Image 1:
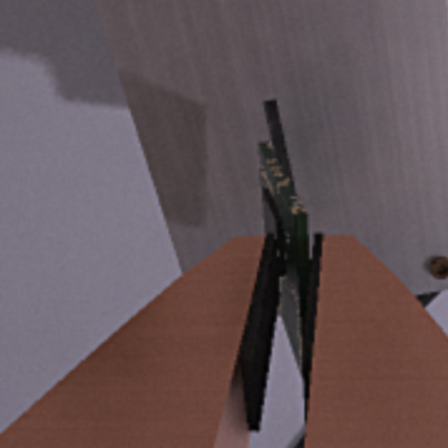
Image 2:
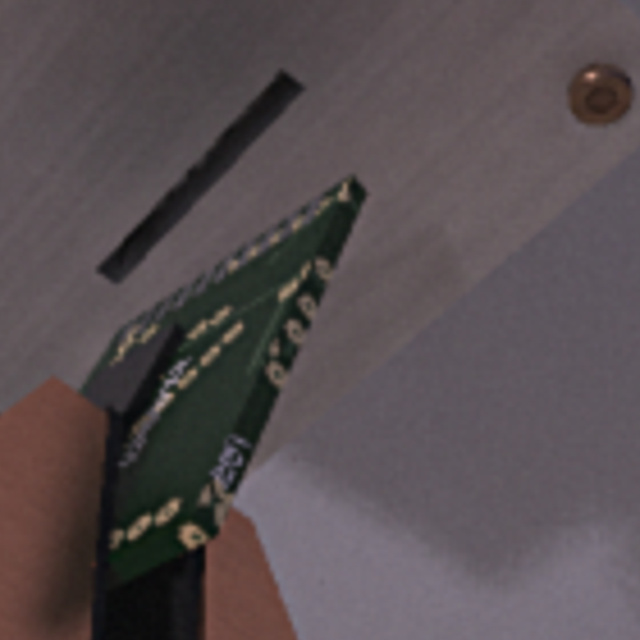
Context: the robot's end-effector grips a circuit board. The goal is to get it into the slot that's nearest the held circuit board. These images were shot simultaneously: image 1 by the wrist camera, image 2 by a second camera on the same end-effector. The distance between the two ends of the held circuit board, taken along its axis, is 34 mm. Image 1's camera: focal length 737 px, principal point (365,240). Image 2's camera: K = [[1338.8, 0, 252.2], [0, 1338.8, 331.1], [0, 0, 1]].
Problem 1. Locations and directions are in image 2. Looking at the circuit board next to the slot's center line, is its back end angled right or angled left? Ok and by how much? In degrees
Left, 13°
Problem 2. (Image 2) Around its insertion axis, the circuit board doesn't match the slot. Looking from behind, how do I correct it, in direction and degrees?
Counter-clockwise by 8°
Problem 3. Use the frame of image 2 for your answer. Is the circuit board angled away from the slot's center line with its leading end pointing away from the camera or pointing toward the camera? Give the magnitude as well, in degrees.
Away, 2°
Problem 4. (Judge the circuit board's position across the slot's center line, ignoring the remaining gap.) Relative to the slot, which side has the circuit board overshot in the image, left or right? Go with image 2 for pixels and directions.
Right
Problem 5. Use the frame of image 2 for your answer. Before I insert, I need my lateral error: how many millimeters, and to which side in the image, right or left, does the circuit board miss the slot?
3.8 mm, right
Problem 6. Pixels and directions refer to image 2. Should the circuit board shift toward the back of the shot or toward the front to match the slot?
Toward the back
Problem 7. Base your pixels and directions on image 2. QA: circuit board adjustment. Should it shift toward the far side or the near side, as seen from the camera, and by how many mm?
Far side, 1.0 mm
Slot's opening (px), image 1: (283,165)
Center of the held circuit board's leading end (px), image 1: (267,211)
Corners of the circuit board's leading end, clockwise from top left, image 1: (257,142), (267,141), (277,275), (267,276)
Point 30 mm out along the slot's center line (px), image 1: (276,254)
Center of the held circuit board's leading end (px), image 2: (236,264)
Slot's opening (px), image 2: (194,184)
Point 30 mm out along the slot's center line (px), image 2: (146,461)
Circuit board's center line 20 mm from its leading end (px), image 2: (137,441)
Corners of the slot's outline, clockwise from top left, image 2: (282,69), (306,87), (117,285), (94,270)
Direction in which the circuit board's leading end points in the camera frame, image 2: [0.27, -0.55, 0.79]
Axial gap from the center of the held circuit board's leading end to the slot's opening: 10.7 mm
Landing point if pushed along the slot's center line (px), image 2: (246,181)
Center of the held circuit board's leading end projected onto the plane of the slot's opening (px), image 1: (271,183)
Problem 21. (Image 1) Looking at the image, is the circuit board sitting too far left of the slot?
Yes
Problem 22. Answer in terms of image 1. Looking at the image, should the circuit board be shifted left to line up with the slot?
No
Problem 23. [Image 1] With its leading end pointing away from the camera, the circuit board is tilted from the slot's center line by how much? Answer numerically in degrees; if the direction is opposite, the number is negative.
8
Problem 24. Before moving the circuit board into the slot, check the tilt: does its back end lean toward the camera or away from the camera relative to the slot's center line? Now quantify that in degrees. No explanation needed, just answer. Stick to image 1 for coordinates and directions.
Toward, 8°
